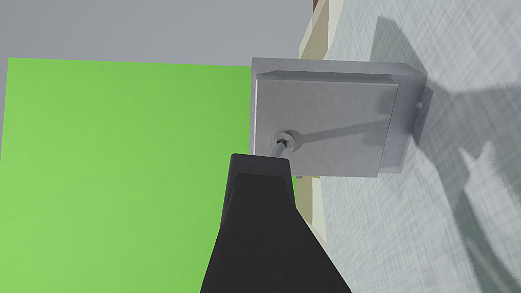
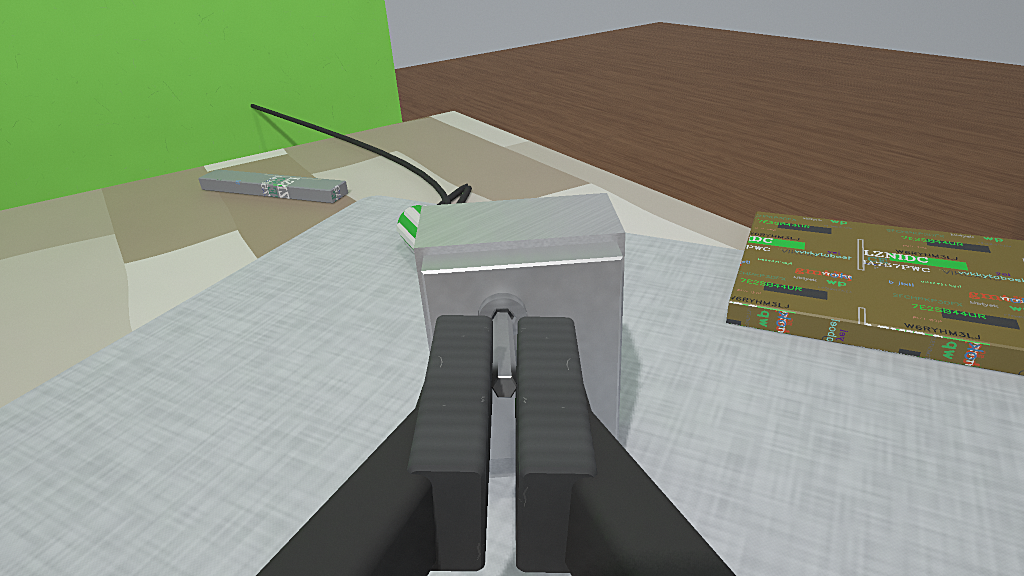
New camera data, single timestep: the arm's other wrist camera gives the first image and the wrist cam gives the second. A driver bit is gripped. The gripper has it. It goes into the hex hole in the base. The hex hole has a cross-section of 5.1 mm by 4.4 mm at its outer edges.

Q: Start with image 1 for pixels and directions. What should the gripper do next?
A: Swing the driver bit's back end 17° right and 4° farther from the camera, pivoting on its leading end. Roll it 5° counterclockwise, as seen from its back end. Move the driver bit 1 mm right. Then guide it straight in.
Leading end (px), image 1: (281, 146)
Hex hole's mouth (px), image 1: (282, 144)
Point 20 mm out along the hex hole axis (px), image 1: (286, 169)
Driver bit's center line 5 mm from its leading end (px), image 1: (278, 151)
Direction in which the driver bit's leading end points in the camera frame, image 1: [0.28, -0.42, 0.86]
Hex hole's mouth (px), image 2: (502, 318)
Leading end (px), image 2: (502, 320)
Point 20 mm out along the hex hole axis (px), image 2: (506, 375)
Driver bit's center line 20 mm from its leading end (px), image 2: (503, 349)
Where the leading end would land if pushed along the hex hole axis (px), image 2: (502, 316)
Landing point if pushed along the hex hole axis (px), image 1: (280, 144)

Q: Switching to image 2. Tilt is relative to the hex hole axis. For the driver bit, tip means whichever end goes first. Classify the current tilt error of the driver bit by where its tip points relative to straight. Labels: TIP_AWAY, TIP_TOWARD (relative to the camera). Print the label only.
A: TIP_AWAY

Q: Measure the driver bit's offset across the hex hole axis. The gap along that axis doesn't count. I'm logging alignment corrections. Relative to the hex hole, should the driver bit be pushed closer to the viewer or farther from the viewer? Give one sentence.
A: It should be pushed farther from the viewer.

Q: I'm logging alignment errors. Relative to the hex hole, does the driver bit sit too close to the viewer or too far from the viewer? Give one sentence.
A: It sits too close to the viewer.
